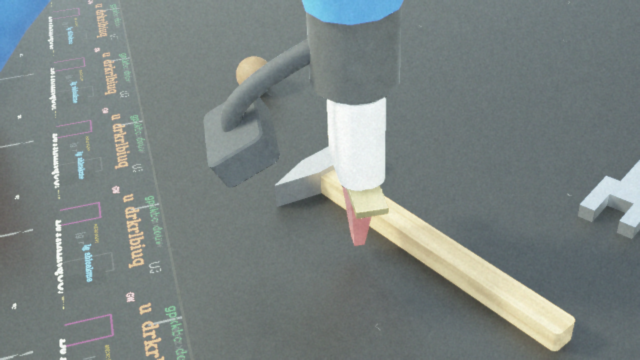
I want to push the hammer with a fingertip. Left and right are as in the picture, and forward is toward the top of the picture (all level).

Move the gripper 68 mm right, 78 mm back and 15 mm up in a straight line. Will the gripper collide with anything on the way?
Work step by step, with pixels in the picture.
Path of the gripper's tip: [357, 240] to [470, 302]
Height above the table: 11 mm to 26 mm
Nothing is in the way.
Answer: No.
